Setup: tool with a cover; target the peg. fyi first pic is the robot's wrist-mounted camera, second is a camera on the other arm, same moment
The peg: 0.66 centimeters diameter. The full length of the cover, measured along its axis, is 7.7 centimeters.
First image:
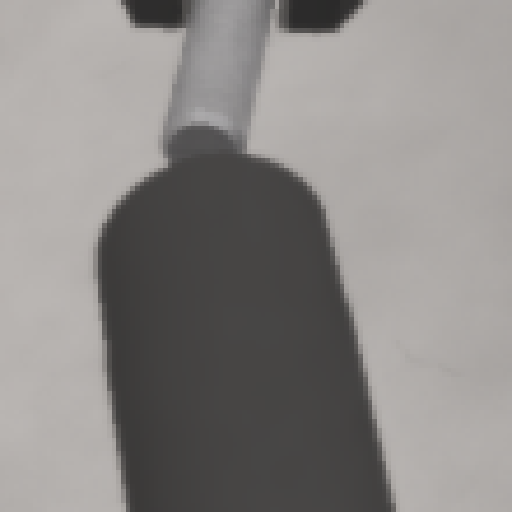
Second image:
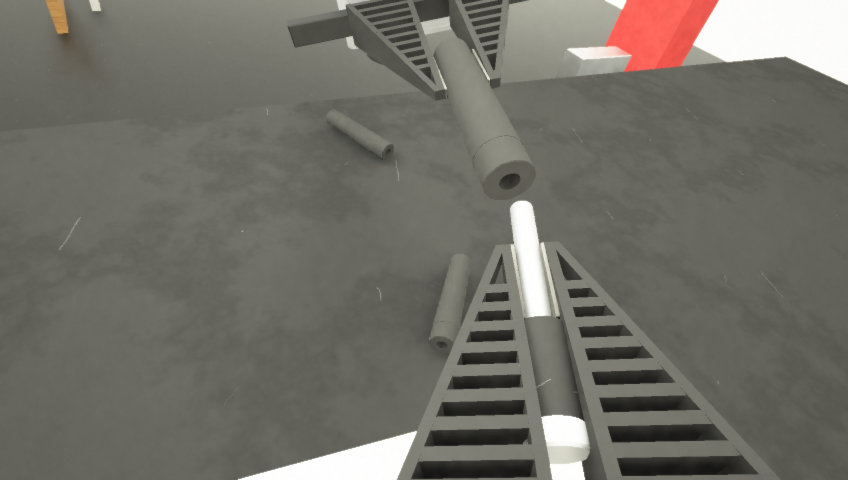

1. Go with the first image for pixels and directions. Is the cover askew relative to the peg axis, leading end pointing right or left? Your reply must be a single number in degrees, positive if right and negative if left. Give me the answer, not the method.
-13

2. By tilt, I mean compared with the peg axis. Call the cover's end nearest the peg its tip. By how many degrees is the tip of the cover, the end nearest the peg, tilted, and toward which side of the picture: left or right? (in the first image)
13° to the left

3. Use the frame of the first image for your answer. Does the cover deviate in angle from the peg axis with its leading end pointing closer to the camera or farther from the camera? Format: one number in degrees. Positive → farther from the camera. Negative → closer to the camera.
7

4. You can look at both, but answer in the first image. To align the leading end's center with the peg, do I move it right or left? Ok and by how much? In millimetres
Left, 2.2 mm

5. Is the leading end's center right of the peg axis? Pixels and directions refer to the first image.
Yes

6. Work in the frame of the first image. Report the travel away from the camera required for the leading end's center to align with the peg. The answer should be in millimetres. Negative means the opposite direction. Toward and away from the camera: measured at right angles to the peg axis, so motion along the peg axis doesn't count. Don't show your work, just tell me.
0.6
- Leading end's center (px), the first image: (210, 251)
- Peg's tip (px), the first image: (201, 151)
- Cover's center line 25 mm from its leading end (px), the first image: (251, 474)
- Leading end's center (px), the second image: (509, 181)
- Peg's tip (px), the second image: (521, 207)
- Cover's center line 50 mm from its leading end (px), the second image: (467, 91)
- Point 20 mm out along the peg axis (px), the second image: (514, 165)
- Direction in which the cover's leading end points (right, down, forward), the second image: [0.20, 0.77, -0.60]
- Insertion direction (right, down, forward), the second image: [-0.04, 0.74, -0.67]
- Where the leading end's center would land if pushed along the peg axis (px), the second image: (513, 207)
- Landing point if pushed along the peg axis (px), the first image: (231, 150)
